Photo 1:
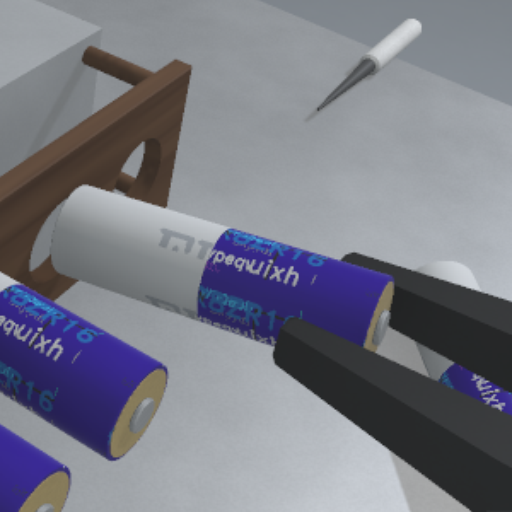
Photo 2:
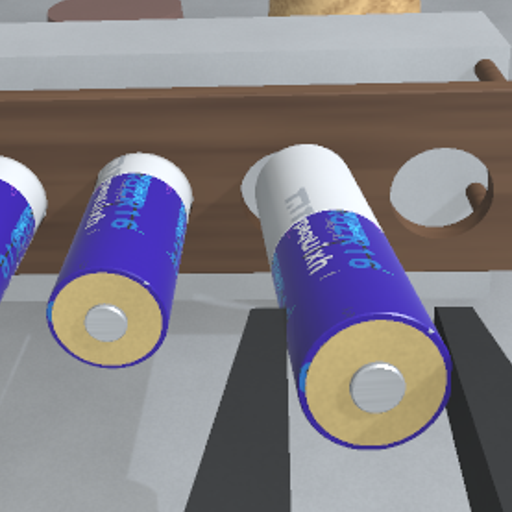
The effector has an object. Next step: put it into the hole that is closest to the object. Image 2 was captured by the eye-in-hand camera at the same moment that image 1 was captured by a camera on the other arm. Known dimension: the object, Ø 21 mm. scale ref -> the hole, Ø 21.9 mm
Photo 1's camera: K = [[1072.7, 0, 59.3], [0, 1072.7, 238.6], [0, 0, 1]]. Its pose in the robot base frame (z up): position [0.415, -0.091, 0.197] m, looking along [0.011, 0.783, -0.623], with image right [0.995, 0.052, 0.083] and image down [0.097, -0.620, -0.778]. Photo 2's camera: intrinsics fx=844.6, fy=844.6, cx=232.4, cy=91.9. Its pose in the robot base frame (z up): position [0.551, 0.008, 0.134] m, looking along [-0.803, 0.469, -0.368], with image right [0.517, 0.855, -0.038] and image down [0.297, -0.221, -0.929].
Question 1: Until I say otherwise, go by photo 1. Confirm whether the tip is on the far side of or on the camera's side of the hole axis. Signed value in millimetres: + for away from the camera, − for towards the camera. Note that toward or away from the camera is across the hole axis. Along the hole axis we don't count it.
1

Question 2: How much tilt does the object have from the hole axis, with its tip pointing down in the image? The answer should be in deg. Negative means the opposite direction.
9

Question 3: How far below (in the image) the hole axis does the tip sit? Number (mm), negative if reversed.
-4

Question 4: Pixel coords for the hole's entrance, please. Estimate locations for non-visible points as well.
(59, 239)

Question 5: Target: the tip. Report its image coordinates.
(73, 229)

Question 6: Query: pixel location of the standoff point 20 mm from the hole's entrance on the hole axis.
(132, 278)

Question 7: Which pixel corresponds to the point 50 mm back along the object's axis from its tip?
(282, 296)

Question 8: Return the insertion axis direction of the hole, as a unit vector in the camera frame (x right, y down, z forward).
[-0.80, -0.42, 0.42]

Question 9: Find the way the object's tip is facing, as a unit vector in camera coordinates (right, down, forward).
[-0.86, -0.28, 0.42]

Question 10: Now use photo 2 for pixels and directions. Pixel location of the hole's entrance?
(290, 196)

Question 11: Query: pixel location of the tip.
(304, 190)

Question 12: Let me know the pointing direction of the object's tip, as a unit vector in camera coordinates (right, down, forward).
[-0.06, -0.26, 0.97]

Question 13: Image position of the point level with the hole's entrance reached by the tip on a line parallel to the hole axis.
(303, 186)

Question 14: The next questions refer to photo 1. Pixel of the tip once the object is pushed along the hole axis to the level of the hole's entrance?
(67, 226)

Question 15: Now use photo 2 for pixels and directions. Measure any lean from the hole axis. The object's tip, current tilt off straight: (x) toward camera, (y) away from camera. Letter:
y
